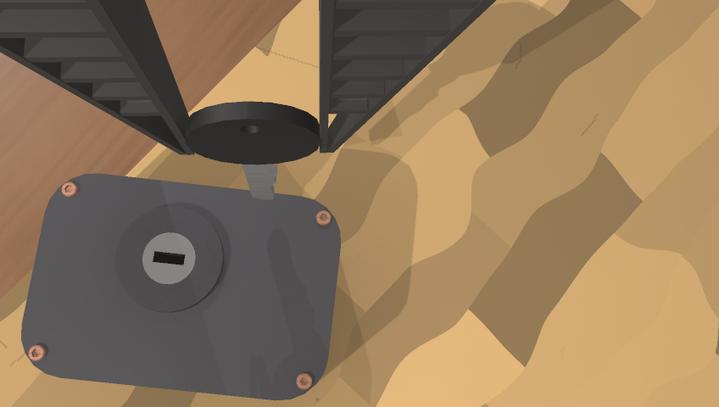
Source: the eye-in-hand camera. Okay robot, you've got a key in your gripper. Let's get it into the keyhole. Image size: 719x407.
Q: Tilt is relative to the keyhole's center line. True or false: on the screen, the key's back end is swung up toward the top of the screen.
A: True

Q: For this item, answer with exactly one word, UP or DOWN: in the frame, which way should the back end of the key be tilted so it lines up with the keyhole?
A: DOWN

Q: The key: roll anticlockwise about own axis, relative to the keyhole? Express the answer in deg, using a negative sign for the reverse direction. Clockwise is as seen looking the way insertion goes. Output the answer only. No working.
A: 8

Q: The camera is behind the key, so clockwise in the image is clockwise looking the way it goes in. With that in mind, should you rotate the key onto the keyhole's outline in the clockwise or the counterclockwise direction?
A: Rotate it in the clockwise direction.

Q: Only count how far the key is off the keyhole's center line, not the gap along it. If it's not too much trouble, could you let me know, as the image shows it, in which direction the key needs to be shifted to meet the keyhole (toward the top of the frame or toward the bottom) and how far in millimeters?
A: Toward the bottom of the frame, 15.9 mm

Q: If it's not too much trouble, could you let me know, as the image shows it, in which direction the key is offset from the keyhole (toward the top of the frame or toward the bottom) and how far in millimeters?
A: Toward the top of the frame, 15.9 mm

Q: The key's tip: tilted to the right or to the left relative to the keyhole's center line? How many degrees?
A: left, 1°

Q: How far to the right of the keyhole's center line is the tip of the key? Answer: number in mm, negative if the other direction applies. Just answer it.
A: 25.8
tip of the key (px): (268, 195)
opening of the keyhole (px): (169, 258)
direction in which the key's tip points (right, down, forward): [-0.06, 0.26, 0.96]
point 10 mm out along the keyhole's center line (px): (160, 252)
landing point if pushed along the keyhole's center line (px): (269, 200)
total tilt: 2°
